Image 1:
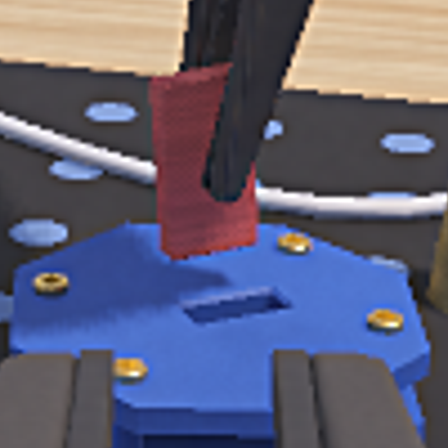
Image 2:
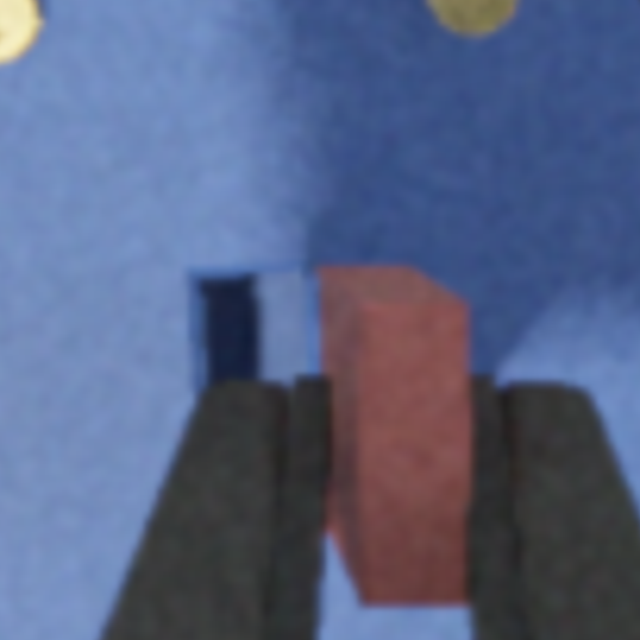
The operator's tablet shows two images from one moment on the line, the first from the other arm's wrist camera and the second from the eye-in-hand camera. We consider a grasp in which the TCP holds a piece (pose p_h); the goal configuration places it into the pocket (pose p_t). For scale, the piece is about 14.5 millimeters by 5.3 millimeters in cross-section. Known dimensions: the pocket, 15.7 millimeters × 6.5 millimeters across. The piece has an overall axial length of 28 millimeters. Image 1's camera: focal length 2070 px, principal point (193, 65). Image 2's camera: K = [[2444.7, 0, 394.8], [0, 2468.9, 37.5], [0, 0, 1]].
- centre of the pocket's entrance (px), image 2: (257, 401)
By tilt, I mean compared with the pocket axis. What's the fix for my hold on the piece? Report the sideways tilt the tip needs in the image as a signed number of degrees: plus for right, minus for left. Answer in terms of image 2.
4°
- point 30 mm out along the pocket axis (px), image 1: (245, 123)
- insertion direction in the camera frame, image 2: [-0.03, -0.04, 1.00]
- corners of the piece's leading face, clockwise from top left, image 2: (318, 265), (406, 264), (407, 510), (319, 512)
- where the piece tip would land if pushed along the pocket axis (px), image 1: (207, 289)
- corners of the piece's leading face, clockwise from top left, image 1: (159, 250), (244, 233), (258, 245), (172, 262)
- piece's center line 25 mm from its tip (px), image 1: (201, 95)
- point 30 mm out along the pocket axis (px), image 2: (244, 514)
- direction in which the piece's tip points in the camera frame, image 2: [-0.10, 0.03, 0.99]
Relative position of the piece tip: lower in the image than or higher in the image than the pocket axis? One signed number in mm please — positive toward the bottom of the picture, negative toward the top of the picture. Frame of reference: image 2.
-2.1
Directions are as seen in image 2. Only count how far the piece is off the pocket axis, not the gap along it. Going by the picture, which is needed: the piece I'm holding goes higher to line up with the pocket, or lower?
lower
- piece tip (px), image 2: (362, 388)
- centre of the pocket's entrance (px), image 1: (235, 304)
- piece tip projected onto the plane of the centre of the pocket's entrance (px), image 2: (360, 367)
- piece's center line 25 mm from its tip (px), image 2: (407, 446)
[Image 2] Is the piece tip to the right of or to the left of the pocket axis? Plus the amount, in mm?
right, 6.4 mm
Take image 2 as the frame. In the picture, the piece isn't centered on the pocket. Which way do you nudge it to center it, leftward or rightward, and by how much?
Leftward, 6.4 mm
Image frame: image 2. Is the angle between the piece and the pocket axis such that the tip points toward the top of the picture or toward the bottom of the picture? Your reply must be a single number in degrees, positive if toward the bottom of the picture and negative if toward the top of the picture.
4
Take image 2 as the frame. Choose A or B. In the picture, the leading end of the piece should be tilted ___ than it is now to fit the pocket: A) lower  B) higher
B
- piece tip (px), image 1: (208, 248)
